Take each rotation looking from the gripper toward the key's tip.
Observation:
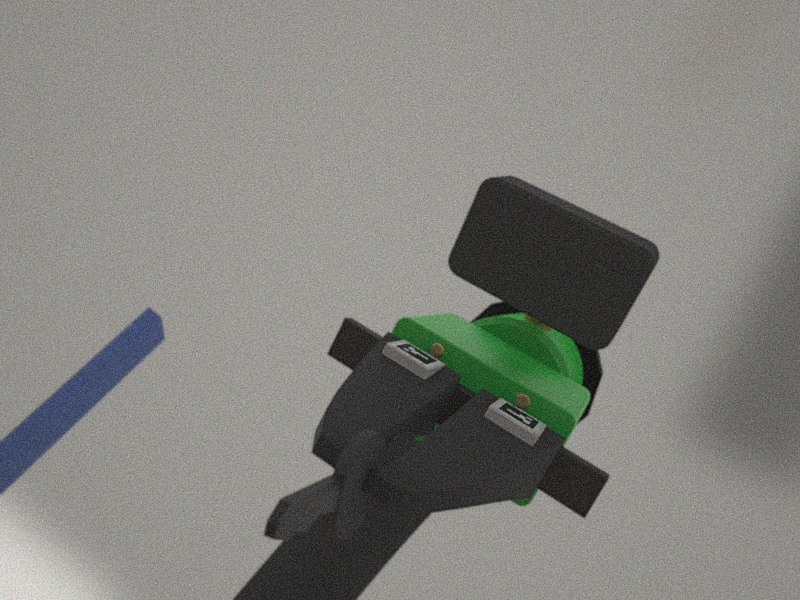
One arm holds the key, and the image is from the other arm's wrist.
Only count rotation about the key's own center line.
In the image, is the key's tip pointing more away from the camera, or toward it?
Toward
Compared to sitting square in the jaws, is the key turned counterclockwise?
No
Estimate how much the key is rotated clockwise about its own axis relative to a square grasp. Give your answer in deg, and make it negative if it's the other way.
15
